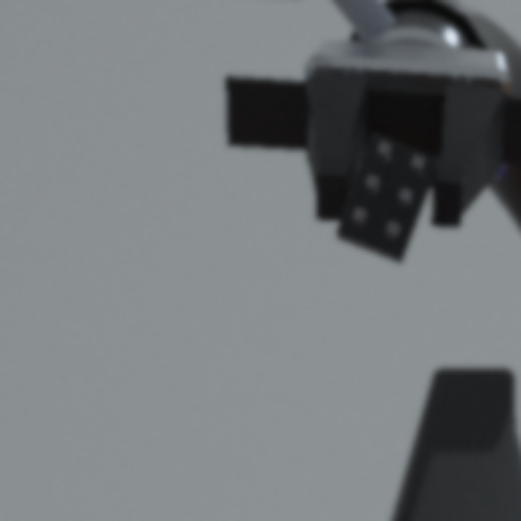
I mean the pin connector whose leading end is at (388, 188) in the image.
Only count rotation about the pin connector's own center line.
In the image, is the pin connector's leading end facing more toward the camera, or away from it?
toward

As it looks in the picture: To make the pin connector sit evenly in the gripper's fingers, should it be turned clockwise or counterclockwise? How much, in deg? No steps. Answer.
counterclockwise, 18°
